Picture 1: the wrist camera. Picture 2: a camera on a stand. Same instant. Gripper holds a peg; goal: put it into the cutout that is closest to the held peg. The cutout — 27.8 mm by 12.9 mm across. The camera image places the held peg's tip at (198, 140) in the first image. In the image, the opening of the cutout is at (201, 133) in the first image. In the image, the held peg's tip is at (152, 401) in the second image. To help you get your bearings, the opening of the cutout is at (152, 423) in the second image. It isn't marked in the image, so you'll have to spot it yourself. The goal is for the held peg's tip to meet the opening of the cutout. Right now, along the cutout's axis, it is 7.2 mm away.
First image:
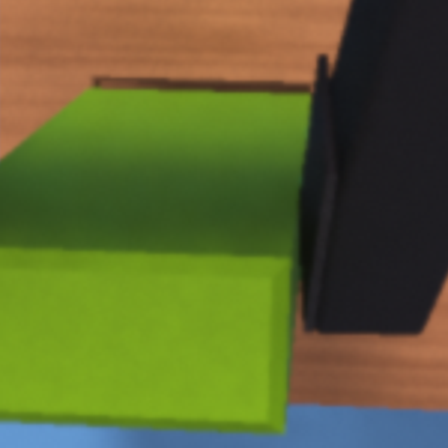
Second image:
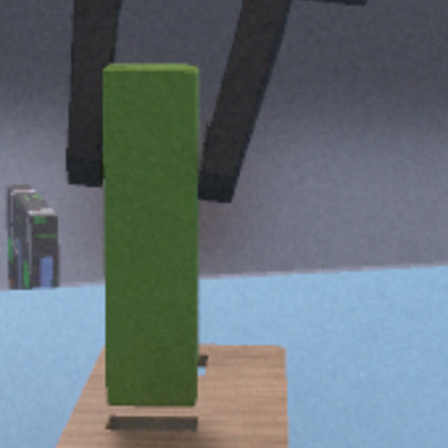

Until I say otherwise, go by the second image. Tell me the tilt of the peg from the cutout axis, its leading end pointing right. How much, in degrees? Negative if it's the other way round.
0
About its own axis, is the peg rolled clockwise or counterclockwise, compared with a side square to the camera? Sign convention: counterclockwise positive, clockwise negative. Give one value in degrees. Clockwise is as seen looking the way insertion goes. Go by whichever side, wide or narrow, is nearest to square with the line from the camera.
-5
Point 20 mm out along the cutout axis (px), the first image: (189, 155)
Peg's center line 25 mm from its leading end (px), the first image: (181, 171)
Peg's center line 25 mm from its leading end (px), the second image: (152, 324)
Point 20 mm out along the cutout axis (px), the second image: (152, 362)
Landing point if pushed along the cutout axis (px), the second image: (153, 423)
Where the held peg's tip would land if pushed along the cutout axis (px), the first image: (202, 133)
